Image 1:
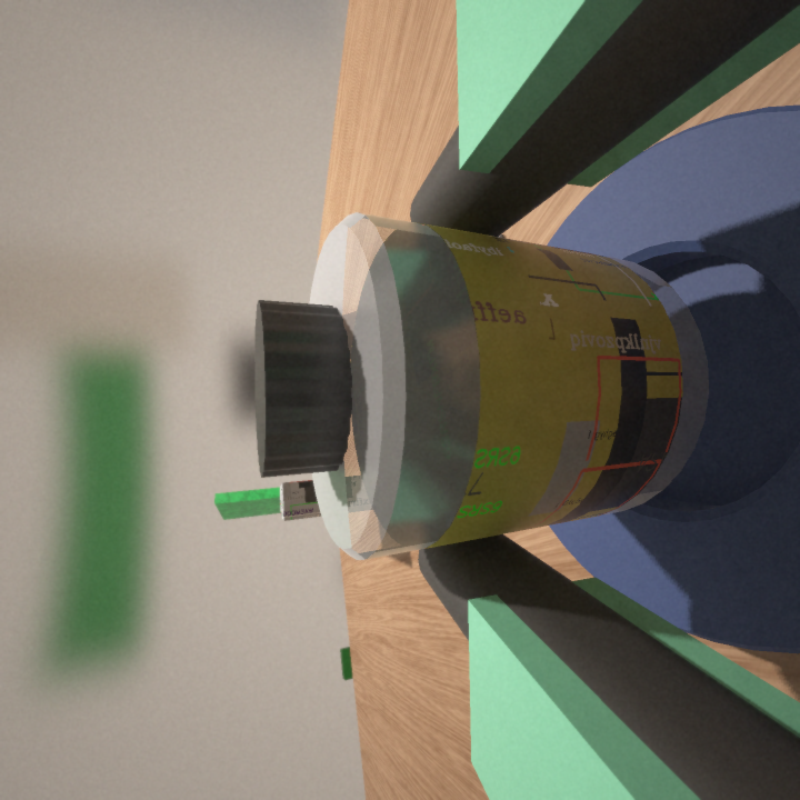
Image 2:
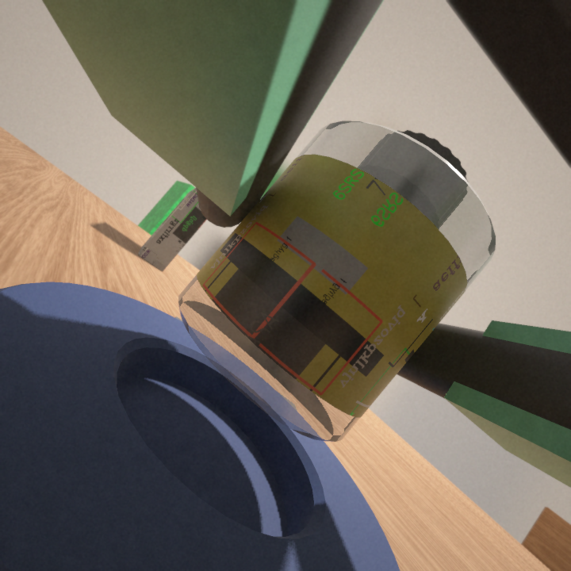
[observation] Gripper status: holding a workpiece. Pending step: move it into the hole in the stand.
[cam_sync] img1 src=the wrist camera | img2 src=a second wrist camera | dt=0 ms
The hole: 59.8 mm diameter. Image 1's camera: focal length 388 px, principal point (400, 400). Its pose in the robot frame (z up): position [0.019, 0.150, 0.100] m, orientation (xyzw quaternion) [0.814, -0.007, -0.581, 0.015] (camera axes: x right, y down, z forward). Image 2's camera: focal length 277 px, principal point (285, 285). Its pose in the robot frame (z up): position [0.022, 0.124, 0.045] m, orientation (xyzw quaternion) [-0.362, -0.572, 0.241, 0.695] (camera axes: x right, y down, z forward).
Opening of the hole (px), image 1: (643, 383)
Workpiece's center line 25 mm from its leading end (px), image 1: (491, 387)

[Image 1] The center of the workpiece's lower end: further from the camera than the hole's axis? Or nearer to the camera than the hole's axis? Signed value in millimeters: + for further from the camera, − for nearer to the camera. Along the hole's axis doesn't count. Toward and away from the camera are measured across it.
5.6

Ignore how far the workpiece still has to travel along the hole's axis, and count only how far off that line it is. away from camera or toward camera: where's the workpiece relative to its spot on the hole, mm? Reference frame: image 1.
away from camera, 5.6 mm
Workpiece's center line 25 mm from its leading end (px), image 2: (315, 295)
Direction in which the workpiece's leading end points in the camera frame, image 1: [0.92, -0.02, 0.39]
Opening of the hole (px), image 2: (229, 413)
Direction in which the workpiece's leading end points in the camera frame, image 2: [-0.64, 0.76, -0.02]
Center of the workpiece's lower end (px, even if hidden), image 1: (577, 387)
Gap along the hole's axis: 14.6 mm
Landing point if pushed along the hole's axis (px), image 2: (227, 402)
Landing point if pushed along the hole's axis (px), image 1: (623, 385)
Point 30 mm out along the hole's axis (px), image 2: (298, 324)
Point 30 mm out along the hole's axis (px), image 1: (539, 386)
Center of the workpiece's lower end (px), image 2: (259, 361)

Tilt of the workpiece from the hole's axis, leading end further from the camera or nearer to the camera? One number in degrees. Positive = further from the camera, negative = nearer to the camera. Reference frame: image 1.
4.1

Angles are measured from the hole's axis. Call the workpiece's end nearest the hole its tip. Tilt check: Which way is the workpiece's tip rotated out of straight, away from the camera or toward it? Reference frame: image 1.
The tip is rotated 4.1° away from the camera.
